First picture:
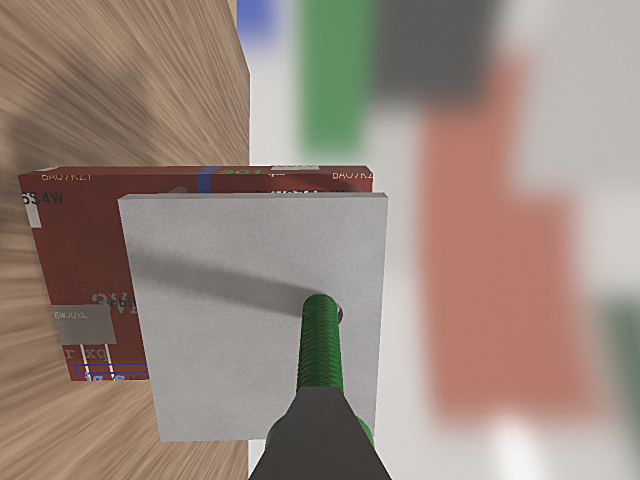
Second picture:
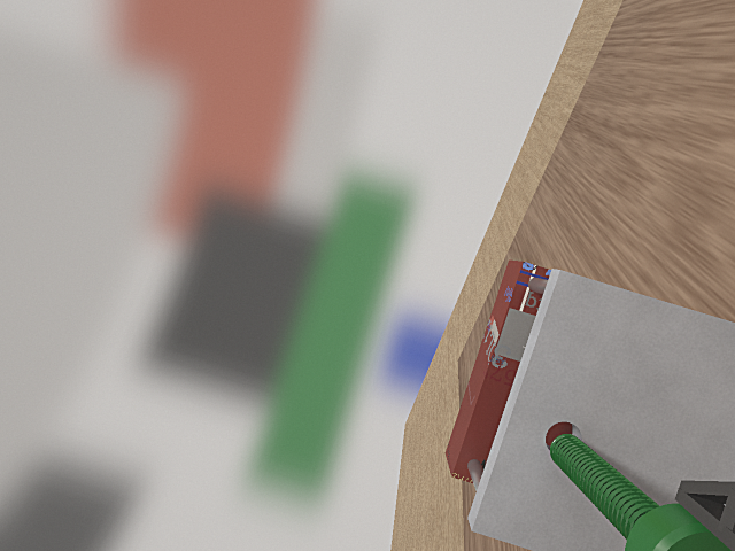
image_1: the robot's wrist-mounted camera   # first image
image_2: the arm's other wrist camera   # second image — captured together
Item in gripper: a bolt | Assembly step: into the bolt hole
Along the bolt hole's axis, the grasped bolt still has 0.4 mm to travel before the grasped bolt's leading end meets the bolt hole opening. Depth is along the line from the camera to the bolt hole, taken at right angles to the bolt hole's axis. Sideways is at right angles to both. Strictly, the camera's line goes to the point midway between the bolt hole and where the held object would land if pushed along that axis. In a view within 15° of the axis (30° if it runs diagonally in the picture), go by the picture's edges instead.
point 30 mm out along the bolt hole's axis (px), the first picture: [330, 387]
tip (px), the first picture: [319, 307]
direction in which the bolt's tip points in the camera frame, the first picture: [0.00, -0.38, 0.93]
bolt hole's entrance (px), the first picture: [325, 315]
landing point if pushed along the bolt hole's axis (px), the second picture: [565, 449]
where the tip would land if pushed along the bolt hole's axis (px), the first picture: [319, 307]
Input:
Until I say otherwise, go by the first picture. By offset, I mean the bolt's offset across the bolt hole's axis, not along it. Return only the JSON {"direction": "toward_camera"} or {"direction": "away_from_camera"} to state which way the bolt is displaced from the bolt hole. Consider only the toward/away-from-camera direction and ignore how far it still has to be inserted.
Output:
{"direction": "toward_camera"}
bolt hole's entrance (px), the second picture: [563, 439]
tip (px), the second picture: [566, 450]
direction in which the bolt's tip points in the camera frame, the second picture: [0.00, -0.03, 1.00]
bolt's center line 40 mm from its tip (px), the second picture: [658, 537]
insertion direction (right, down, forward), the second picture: [0.05, -0.07, 1.00]
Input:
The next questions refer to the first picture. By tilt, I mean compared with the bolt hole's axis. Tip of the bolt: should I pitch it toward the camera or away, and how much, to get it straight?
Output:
Away, 3°
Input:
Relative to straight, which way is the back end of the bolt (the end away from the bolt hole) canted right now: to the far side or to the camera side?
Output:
Far side
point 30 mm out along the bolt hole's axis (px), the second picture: [618, 499]
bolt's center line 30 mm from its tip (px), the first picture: [319, 384]
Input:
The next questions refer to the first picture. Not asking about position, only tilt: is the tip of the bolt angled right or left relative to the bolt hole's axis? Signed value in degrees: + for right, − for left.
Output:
2
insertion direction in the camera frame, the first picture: [-0.03, -0.33, 0.94]
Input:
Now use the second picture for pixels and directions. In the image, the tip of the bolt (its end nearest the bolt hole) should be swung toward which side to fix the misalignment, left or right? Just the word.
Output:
right
